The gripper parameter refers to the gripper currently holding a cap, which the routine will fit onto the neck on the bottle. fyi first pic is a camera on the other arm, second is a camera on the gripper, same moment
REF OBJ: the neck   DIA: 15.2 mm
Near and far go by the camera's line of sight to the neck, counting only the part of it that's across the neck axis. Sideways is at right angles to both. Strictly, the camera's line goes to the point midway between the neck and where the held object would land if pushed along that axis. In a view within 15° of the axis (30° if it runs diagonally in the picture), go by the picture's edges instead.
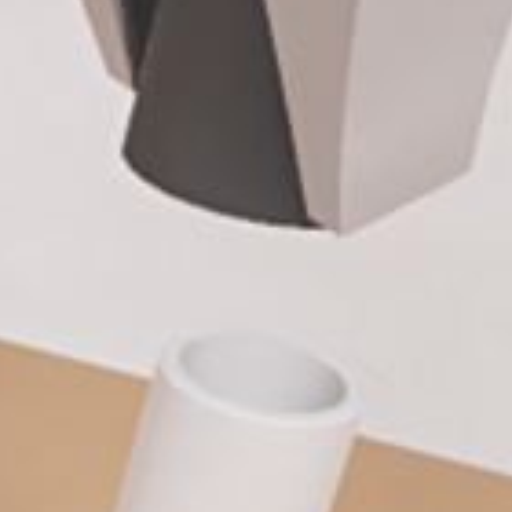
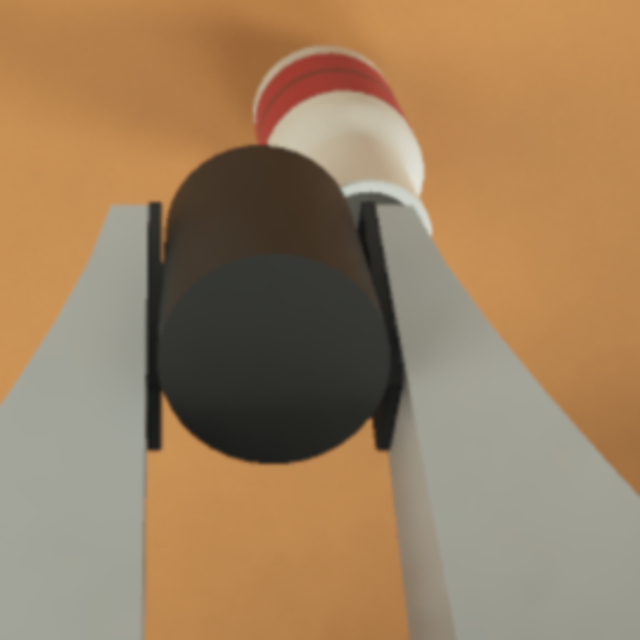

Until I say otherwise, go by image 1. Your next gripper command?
Move the cap 4.8 mm right and 13.4 mm towards the camera. Then slide it straight on.
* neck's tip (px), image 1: (262, 373)
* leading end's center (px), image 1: (252, 178)
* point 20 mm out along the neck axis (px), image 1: (341, 115)
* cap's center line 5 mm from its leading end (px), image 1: (270, 115)
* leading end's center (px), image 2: (258, 232)
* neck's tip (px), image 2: (366, 241)
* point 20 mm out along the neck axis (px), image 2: (394, 321)
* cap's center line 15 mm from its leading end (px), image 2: (265, 291)
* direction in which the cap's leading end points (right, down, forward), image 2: [0.02, -0.27, 0.96]
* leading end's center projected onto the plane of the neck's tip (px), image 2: (253, 199)
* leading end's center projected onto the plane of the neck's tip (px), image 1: (219, 290)
